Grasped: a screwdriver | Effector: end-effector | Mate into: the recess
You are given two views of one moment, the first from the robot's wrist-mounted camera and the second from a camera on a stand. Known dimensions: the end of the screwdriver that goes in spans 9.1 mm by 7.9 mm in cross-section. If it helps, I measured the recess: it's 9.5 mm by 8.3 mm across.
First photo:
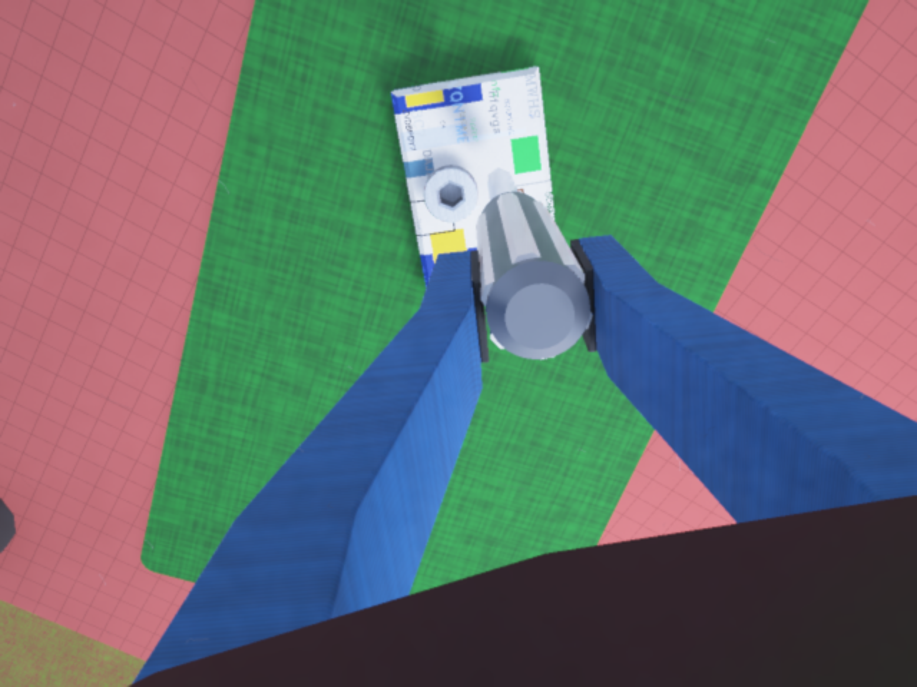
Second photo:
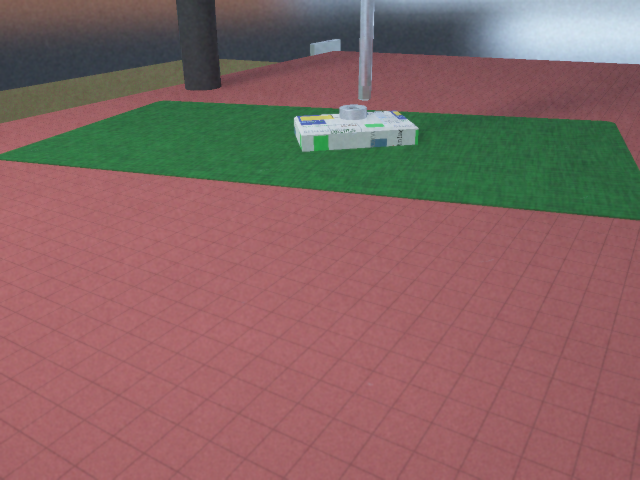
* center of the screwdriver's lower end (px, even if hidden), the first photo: [499, 179]
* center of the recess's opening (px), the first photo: [450, 195]
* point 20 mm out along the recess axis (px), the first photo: [449, 207]
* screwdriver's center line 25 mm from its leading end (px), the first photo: [502, 191]
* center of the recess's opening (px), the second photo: [353, 107]
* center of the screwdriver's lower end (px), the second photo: [364, 99]
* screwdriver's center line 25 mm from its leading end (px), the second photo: [365, 62]
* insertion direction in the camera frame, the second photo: [0.03, 0.91, 0.42]
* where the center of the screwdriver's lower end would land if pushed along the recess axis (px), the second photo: [364, 112]
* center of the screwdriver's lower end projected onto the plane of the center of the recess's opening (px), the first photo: [498, 175]
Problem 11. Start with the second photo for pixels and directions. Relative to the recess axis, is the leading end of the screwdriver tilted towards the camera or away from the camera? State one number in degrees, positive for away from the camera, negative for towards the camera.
0
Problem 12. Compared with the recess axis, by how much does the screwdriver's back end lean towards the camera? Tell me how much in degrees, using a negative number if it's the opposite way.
0
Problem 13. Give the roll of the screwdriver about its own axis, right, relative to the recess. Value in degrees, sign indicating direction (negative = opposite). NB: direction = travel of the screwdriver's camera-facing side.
-2
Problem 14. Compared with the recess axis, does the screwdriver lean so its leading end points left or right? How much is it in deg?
1° left
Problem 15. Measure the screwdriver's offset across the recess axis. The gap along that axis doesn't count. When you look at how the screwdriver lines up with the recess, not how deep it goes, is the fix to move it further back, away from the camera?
Yes
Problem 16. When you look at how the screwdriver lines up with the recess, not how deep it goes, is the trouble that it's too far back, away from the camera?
No
